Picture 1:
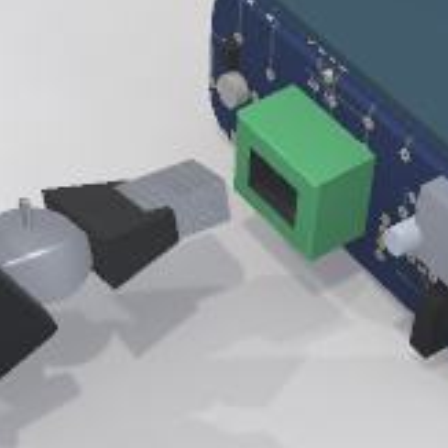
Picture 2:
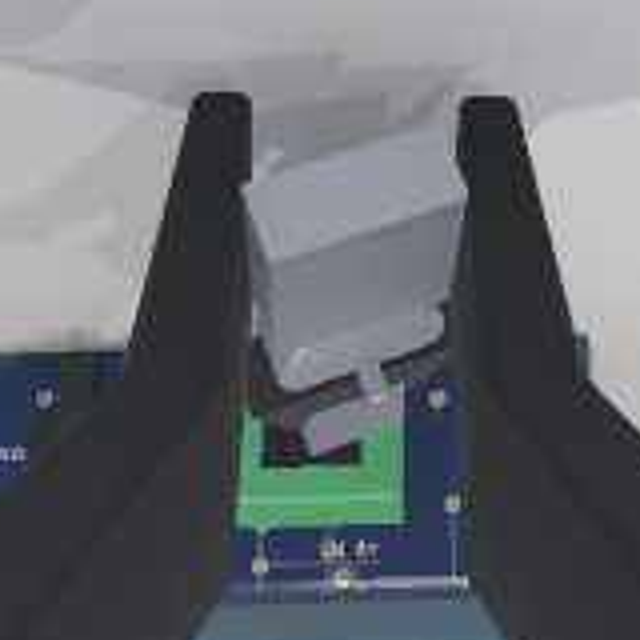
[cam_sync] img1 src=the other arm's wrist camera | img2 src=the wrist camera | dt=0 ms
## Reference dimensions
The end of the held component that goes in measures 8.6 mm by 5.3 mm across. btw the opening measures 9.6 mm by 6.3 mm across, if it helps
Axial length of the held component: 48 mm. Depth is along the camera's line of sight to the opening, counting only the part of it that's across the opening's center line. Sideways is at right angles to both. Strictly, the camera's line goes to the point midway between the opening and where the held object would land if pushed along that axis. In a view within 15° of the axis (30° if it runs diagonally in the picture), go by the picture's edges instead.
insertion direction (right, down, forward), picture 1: [0.81, -0.48, 0.34]
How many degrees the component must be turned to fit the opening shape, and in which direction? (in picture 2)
20° clockwise
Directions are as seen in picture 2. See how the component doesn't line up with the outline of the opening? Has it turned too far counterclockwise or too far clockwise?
counterclockwise
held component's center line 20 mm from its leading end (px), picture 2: (349, 337)
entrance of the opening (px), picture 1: (272, 188)
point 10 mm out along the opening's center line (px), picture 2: (298, 399)
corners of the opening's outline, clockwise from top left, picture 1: (250, 146), (298, 191), (294, 229), (247, 185)
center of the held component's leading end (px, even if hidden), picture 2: (345, 414)
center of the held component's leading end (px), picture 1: (212, 188)
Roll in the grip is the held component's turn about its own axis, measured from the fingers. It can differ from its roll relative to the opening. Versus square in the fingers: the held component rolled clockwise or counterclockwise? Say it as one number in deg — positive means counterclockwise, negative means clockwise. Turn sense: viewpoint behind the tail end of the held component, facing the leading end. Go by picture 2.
20
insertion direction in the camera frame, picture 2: [0.06, 0.49, 0.87]
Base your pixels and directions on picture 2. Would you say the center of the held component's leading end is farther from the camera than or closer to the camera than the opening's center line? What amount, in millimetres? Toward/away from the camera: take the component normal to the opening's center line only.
1.7 mm closer
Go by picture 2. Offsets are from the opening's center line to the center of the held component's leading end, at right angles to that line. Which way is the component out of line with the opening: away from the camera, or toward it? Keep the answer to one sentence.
It is out of line toward the camera.
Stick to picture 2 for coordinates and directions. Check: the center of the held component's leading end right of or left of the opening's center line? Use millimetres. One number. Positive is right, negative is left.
3.5
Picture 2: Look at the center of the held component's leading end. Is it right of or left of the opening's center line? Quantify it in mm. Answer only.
3.5 mm right
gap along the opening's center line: 6.3 mm
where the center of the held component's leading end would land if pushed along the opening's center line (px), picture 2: (353, 435)
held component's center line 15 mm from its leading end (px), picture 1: (103, 228)
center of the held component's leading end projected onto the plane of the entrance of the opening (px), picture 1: (253, 168)
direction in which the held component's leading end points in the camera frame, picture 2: [-0.06, 0.49, 0.87]
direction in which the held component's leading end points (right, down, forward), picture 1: [0.88, -0.39, 0.28]
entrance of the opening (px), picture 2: (312, 433)
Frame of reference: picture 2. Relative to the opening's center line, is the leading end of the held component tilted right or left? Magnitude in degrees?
6° left
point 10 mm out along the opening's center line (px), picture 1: (206, 220)
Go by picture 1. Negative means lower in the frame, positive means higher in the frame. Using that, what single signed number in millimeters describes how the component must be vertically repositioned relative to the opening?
-3.2 mm
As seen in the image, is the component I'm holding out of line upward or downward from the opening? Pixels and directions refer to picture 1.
upward
